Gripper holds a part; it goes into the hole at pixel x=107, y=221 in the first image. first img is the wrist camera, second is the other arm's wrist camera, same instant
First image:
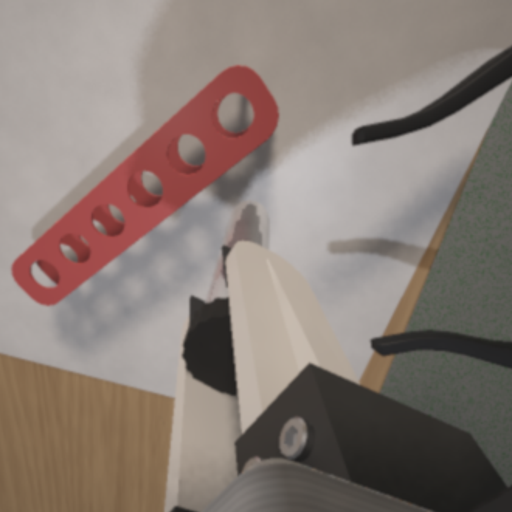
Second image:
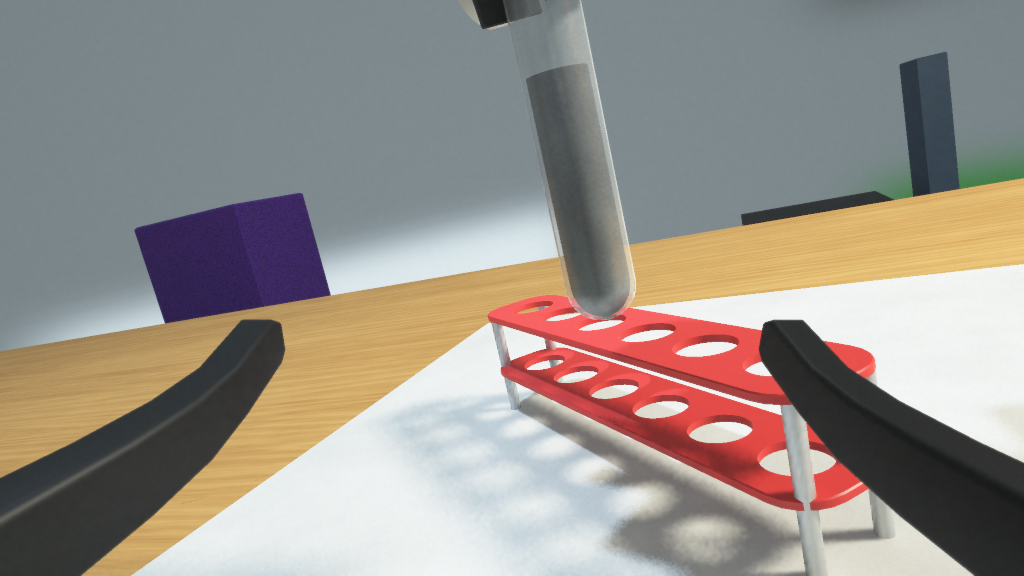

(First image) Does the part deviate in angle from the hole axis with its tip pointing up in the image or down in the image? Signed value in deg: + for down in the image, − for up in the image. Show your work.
Tip at (249, 215)
50 mm back along its center line: (244, 255)
If it were straight, that would be at (245, 254)
The difference has a component of 1.0 px down in the image
At about 2.64 px/mm, that's 1.0 / 2.64 = 0.4 mm
Its tail end leans asin(0.4 / 50) = 0° that way
Answer: 0
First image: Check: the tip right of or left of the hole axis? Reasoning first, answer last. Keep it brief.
Tip at (249, 215), hole at (107, 221)
Gap along the axis ≈ 21.7 mm
Pushed straight in, it lands at (251, 203)
Its miss has a component of 143.4 px right
Scale that way ≈ 1.84 px/mm
Offset = 143.4 / 1.84 = 77.9 mm
Answer: right
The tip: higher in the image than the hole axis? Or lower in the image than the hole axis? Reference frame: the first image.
higher
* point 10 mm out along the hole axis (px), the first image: (101, 226)
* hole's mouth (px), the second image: (600, 322)
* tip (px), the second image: (607, 317)
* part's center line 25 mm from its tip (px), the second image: (587, 221)
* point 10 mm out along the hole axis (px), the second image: (595, 296)
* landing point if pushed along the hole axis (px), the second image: (623, 397)
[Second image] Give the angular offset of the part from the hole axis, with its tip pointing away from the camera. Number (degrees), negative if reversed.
0
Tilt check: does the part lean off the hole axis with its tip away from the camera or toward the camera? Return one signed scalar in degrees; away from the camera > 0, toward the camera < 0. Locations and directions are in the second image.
0
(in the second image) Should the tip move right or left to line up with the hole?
left
